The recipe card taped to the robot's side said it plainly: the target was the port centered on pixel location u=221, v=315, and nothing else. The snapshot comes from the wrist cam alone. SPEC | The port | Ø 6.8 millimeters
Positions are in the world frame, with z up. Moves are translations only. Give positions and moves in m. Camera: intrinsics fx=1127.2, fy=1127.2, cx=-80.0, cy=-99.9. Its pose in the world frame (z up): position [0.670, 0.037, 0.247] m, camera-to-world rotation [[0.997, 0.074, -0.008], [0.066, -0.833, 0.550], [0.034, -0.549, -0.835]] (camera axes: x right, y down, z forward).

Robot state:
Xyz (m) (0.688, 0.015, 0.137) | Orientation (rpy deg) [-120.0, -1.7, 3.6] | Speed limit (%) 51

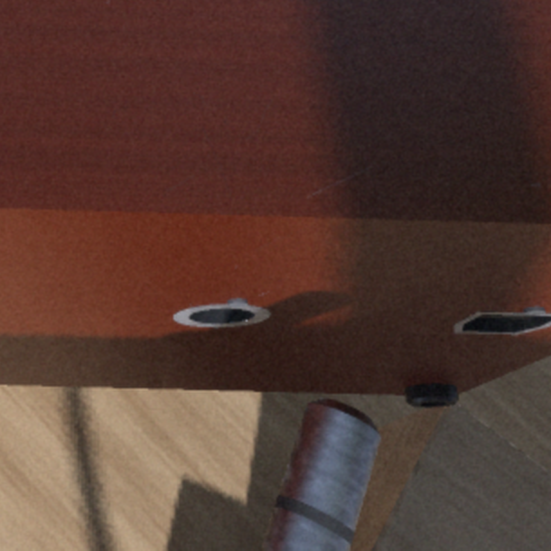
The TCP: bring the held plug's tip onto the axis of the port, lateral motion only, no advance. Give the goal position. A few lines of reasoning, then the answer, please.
Now at (0.688, 0.015, 0.137)
Move by (-0.005, 0.000, -0.016)
x: 0.688 - 0.005 = 0.683
y: 0.015 + 0.000 = 0.015
z: 0.137 - 0.016 = 0.121
Answer: (0.683, 0.015, 0.121)
